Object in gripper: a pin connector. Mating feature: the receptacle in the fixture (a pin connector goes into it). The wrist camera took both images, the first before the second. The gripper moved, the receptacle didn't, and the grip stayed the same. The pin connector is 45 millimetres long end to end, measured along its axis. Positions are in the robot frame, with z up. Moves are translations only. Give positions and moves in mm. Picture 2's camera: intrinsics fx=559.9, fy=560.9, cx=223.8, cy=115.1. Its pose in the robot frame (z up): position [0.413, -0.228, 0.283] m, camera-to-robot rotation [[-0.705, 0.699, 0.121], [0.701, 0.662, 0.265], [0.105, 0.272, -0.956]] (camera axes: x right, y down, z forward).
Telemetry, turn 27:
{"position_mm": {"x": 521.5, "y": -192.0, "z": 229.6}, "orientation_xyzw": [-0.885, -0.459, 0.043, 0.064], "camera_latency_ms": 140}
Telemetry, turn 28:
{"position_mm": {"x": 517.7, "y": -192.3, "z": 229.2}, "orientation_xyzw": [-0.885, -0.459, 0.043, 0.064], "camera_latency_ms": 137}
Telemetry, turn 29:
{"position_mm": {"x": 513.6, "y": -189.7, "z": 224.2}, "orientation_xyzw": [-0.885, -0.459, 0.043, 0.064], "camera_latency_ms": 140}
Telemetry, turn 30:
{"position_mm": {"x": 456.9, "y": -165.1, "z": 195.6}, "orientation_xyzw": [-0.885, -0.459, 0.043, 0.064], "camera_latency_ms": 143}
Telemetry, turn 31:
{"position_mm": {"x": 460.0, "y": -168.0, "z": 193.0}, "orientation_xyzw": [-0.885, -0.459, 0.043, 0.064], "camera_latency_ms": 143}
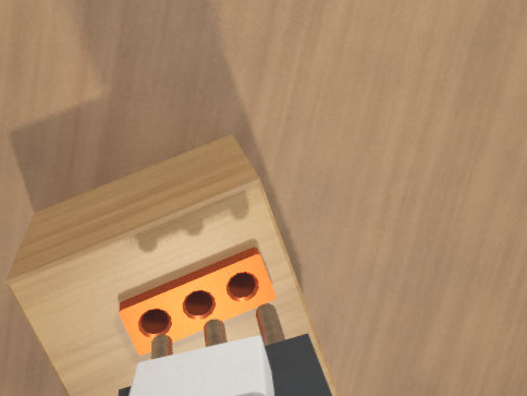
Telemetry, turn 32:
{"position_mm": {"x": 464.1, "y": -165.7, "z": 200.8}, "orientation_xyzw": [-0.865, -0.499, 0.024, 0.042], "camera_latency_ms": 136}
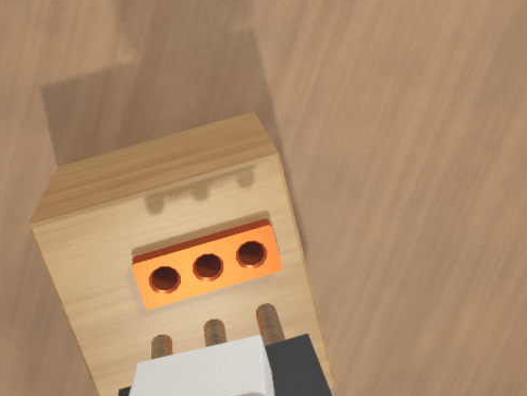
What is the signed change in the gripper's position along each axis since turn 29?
{"x": -49.5, "y": 24.0, "z": -23.4}
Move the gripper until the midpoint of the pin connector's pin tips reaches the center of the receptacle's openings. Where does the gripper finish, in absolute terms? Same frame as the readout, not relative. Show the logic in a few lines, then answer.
Now at {"x": 464.1, "y": -165.7, "z": 200.8}
Move by {"x": -0.3, "y": 0.7, "z": -25.6}
x: 464.1 - 0.3 = 463.8
y: -165.7 + 0.7 = -165.0
z: 200.8 - 25.6 = 175.2
So: {"x": 463.8, "y": -165.0, "z": 175.2}
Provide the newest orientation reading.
[-0.865, -0.499, 0.024, 0.042]
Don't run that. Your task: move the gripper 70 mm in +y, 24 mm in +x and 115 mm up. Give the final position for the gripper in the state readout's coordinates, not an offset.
{"x": 488.1, "y": -95.7, "z": 315.8}
